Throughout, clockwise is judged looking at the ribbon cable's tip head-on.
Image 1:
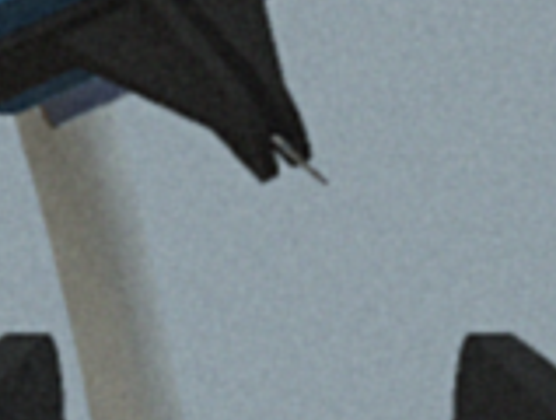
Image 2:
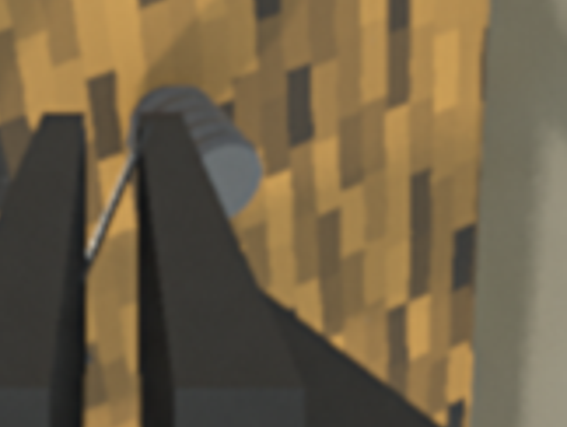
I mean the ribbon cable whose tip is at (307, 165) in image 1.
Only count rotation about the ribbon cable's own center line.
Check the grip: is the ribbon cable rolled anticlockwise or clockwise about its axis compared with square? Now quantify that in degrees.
anticlockwise, 23°
